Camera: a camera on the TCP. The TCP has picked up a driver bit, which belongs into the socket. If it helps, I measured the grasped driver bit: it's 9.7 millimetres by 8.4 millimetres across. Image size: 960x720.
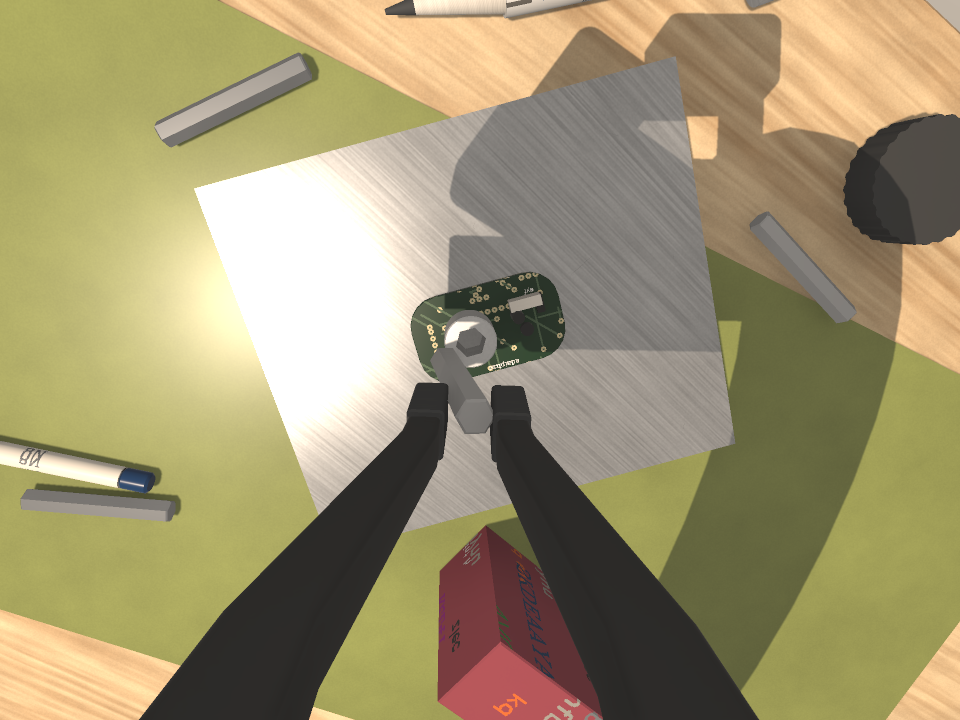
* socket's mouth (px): (470, 342)
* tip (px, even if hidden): (444, 360)
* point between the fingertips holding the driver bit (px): (469, 406)
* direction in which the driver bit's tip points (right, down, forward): [-0.18, -0.23, 0.96]
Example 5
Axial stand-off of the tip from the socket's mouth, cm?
Can't tell exactly when looking along the axis: roughly 0.00 to 1.00 cm. A look from the side would settle it.
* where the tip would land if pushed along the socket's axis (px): (444, 359)
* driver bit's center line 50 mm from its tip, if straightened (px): (444, 412)
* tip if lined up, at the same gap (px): (471, 342)
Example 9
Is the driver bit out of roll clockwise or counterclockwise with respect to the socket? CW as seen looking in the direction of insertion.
clockwise
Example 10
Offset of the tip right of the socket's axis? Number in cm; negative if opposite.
-0.86
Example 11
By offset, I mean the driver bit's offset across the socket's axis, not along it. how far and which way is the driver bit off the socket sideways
8.6 mm left
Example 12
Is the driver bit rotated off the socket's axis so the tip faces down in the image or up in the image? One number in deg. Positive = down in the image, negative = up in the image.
+1
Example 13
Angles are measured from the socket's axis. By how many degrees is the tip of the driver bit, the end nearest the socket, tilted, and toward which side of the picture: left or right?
7° to the left
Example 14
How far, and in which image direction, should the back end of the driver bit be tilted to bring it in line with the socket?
7° to the left
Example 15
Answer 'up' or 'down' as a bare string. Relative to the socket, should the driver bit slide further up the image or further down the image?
up
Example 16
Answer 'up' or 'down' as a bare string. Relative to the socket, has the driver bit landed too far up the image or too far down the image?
down
